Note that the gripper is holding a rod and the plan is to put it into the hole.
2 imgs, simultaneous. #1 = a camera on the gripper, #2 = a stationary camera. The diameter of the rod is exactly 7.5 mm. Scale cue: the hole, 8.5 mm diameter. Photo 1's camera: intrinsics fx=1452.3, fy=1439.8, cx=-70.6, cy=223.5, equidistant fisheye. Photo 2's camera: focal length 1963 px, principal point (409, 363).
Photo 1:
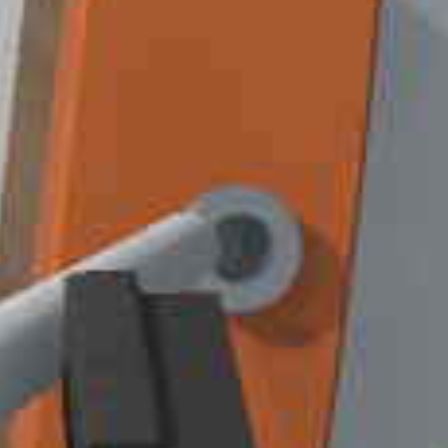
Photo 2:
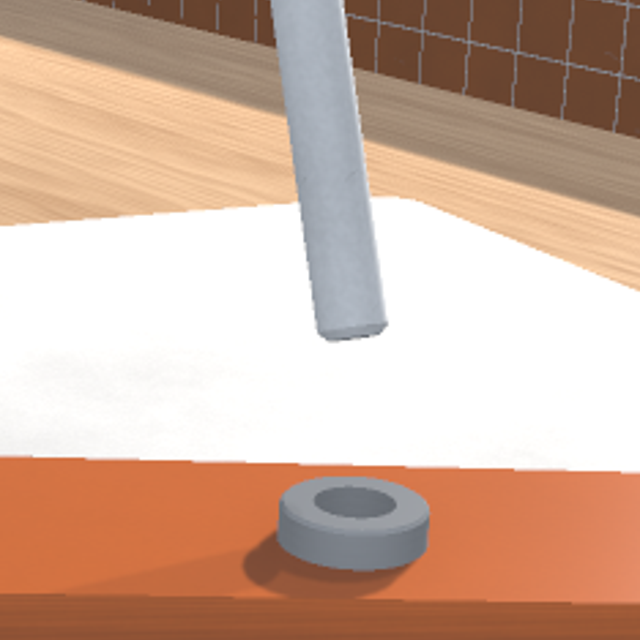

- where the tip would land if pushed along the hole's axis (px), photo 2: (345, 471)
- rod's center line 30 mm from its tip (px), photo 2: (314, 55)

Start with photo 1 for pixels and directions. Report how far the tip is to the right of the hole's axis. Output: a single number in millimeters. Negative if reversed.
-8.6

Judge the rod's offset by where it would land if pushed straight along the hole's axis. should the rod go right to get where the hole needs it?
yes
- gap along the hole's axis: 15.0 mm

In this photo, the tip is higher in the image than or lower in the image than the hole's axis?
higher

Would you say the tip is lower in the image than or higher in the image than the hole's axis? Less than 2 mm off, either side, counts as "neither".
neither
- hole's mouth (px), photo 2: (355, 502)
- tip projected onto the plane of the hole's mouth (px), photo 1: (169, 243)
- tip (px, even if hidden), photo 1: (188, 246)

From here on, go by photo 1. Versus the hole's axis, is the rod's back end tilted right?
no

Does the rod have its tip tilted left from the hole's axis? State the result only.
no
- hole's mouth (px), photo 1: (240, 249)
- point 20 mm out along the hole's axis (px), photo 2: (368, 315)

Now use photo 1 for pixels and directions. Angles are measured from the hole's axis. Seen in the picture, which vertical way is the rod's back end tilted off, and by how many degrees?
Down, 7°

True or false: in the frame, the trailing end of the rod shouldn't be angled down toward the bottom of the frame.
True
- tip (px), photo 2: (354, 338)
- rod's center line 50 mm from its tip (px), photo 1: (29, 343)

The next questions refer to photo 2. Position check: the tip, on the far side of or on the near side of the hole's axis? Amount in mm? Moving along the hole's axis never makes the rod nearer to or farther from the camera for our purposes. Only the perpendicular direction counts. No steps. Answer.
far side, 8.5 mm

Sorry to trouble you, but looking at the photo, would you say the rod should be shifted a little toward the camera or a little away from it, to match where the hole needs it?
toward
